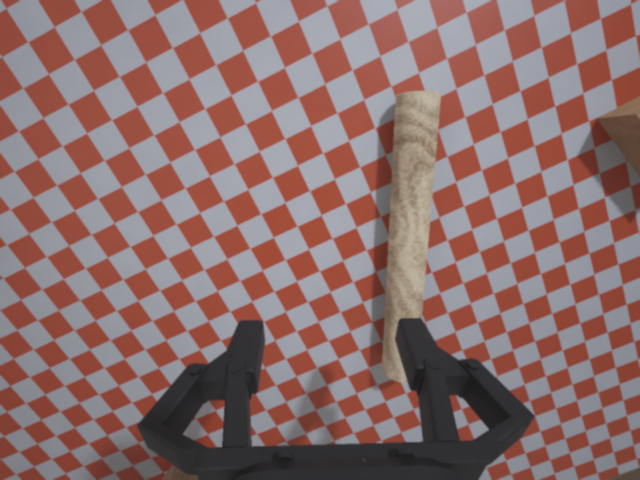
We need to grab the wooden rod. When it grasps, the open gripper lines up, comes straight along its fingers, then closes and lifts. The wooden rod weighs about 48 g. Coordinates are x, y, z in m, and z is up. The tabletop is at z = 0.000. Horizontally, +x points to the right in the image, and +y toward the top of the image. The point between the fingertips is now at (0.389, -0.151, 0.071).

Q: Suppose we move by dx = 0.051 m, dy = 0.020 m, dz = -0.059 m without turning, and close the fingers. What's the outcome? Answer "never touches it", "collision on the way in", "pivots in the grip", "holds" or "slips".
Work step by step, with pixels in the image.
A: Open fingertips: (358, 249) and (453, 248)
Their height above the table: 0.012 m
Way in: clear.
The fingers overlap it by 0.014 m from their tips.
Width at the pads: 0.023 m
Once gripped, the pads press on it head-on.
Weight: about 48 g
Center of mass: (407, 249)
The pads can hold that.
Answer: holds

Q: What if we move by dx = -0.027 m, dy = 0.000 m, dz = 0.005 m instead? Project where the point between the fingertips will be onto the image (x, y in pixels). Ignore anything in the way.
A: (270, 337)

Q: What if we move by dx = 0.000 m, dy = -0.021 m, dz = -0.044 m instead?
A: (325, 320)

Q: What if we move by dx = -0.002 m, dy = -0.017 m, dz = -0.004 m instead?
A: (326, 355)

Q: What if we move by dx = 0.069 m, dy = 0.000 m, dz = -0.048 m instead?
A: (437, 285)

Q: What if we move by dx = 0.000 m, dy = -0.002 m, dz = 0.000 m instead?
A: (330, 334)

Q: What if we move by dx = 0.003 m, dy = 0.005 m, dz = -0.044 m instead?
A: (330, 282)

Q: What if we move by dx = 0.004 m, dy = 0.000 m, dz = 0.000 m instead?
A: (339, 330)

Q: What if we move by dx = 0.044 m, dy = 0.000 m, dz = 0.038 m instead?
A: (463, 386)
